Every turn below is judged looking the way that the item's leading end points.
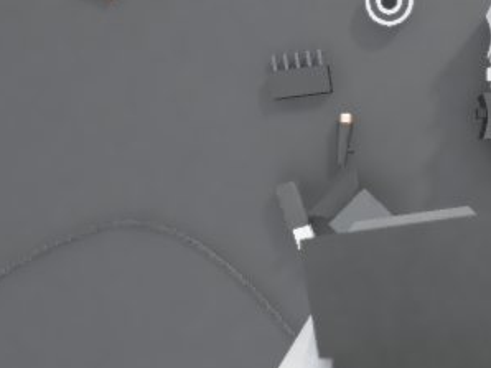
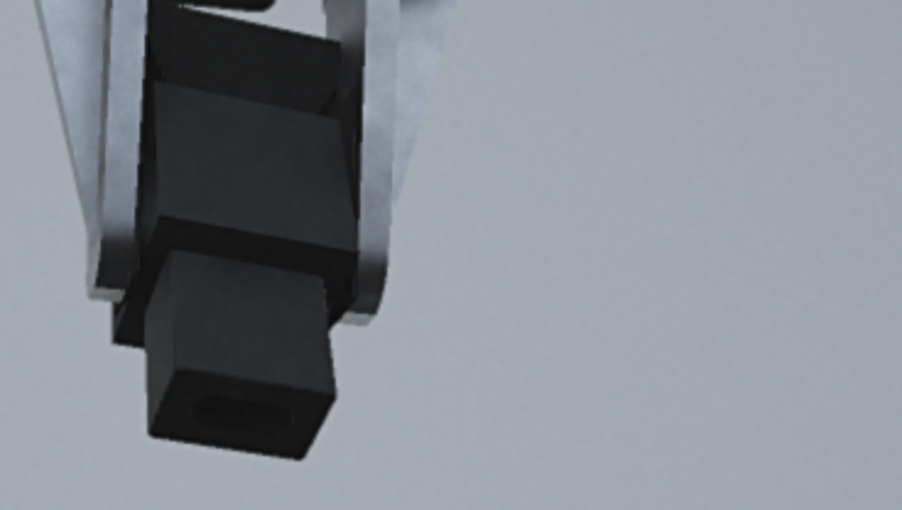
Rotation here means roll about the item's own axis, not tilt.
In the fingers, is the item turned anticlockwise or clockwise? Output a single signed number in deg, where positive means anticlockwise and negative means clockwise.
6

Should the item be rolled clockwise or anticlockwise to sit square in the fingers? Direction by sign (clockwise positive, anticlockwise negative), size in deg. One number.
6

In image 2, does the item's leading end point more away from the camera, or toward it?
Toward
